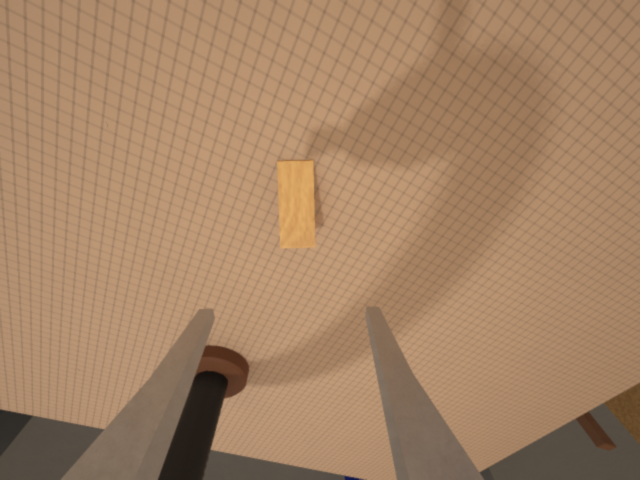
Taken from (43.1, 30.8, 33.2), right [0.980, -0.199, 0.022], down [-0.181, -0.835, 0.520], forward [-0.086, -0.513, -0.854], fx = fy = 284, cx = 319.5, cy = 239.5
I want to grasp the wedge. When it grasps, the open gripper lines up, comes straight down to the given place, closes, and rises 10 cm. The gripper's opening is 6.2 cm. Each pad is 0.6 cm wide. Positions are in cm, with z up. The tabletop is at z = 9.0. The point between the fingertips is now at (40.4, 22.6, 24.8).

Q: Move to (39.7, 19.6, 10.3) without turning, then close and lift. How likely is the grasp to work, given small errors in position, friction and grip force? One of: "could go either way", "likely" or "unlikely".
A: likely
